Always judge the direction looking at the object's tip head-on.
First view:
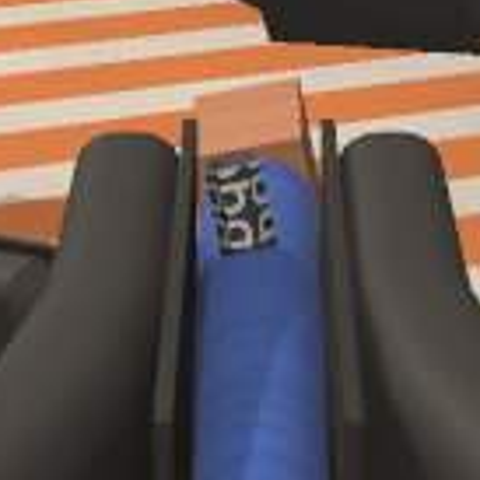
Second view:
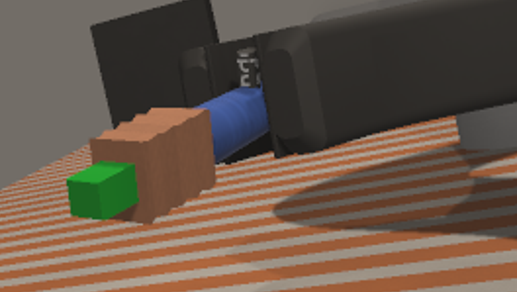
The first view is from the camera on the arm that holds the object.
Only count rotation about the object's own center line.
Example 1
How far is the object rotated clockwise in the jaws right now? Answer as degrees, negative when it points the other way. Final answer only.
11
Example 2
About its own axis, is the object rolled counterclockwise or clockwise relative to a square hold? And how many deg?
11° clockwise
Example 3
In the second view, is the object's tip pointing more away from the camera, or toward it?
Toward
